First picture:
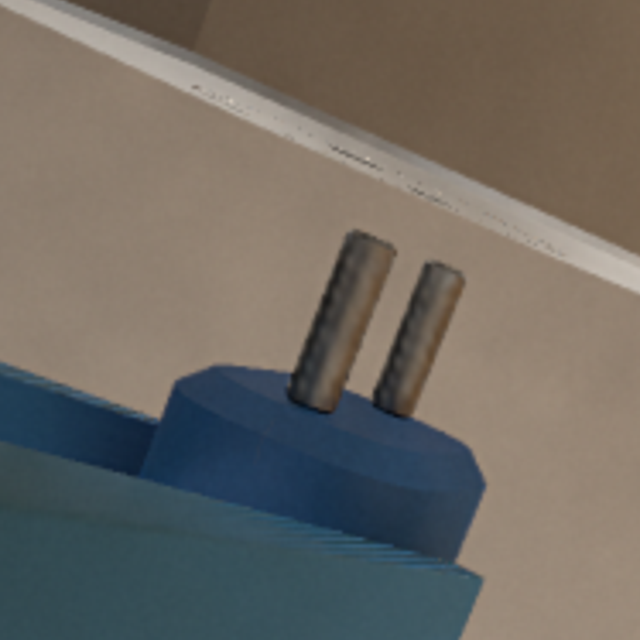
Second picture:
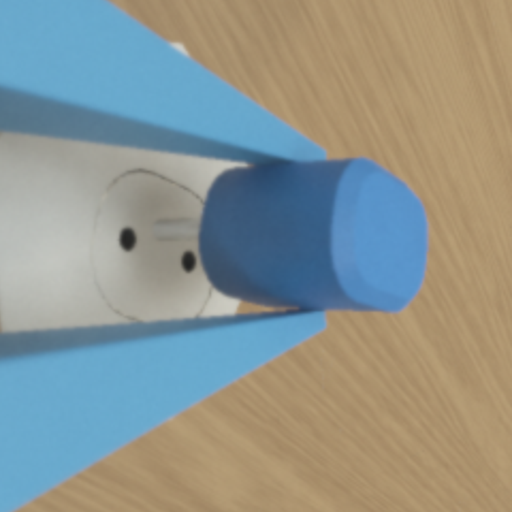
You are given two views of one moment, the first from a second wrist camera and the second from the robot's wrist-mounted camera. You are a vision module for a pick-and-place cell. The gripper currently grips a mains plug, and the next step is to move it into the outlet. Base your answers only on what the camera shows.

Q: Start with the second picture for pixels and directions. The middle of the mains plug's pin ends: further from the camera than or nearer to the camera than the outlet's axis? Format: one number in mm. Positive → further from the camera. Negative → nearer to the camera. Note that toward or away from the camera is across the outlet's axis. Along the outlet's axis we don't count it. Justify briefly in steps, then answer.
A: The second picture: tip at (189, 240), outlet at (159, 250)
The first picture: tip at (413, 252), outlet at (394, 178)
Let g be the gap along the axis, d the offset away from the second picture's camera, and s the offset downward in the second picture
s ≈ -2.0 mm
In the second picture it looks 6.4 mm out along the axis: 0.7 g + 0.72 d + 0.01 s = 6.4
In the first picture it looks 5.3 mm out along the axis: 1.0 g + 0.02 d + 0.02 s = 5.3
Solving: g = 5.3 mm, d = 3.8 mm
So: 3.8

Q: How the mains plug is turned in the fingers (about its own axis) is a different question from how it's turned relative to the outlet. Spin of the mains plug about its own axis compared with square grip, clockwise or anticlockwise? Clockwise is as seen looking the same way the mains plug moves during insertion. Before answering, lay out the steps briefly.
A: Across its tip, its midline runs from (187, 250) to (190, 231)
Square in the fingers, that would run from (189, 251) to (189, 230)
So it's rolled about 12° clockwise
So: Clockwise

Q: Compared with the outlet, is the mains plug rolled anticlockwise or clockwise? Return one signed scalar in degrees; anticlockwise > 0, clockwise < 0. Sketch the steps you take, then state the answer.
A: Across its tip, its midline runs from (187, 250) to (190, 231)
Matched to the outlet, that would run from (187, 250) to (191, 231)
So it's rolled about 2° anticlockwise
So: 2

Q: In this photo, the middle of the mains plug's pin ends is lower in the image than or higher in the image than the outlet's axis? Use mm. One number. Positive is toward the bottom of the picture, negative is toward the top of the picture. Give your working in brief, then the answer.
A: Tip at (189, 240), outlet at (159, 250)
Gap along the axis ≈ 5.2 mm
Pushed straight in, it lands at (172, 241)
Its miss has a component of 9.4 px toward the top of the picture
Scale that way ≈ 4.78 px/mm
Offset = 9.4 / 4.78 = 2.0 mm
So: -2.0

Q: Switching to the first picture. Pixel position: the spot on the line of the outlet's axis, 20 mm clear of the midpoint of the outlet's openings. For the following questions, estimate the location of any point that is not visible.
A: (312, 388)

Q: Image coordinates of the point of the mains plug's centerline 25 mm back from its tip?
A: (314, 504)

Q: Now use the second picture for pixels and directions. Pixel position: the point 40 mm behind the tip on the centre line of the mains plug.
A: (350, 238)

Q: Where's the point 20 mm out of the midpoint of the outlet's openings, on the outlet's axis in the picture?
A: (230, 250)

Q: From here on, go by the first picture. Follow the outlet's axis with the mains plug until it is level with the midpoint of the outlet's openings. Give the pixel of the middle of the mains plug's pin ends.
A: (435, 197)
